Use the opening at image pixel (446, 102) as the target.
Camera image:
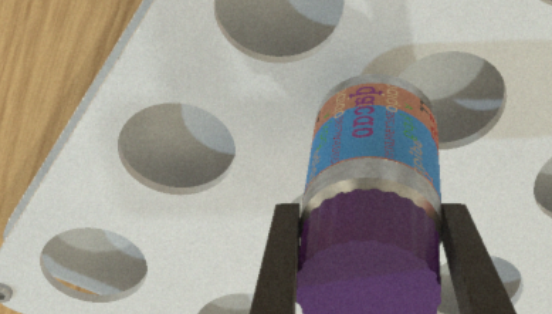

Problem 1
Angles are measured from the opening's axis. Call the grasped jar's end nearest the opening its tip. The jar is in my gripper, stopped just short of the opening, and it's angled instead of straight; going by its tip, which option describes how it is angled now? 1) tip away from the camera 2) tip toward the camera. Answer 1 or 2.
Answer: 1

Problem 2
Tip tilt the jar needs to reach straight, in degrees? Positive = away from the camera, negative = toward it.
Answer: -2.1°

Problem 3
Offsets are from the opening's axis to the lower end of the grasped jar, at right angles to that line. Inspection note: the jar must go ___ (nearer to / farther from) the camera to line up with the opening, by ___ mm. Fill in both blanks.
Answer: Farther from, 6.4 mm

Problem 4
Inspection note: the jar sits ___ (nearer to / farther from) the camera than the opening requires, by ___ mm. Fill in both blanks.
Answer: Nearer to, 6.4 mm

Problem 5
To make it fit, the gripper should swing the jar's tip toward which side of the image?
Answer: Left

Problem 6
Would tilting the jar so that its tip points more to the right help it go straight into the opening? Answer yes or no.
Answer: no

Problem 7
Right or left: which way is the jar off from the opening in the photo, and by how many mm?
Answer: Left, 15.3 mm
